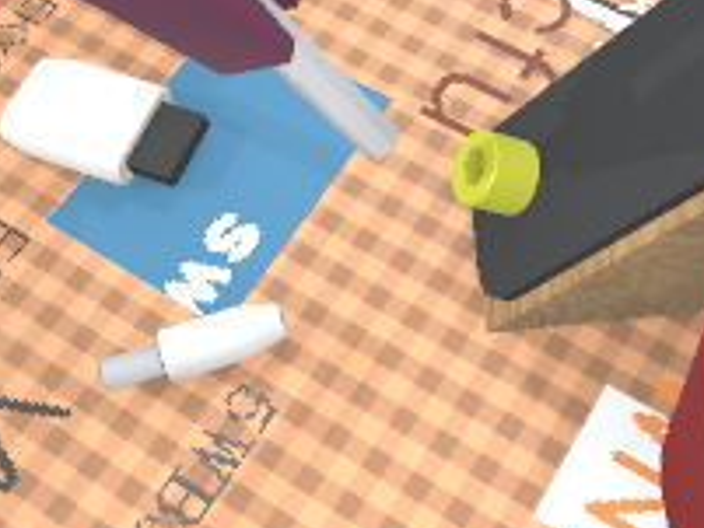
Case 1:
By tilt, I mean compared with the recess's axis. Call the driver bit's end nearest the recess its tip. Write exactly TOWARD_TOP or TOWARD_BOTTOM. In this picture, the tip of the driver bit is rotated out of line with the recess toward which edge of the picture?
TOWARD_BOTTOM

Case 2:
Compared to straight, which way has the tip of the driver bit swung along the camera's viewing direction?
Away from the camera
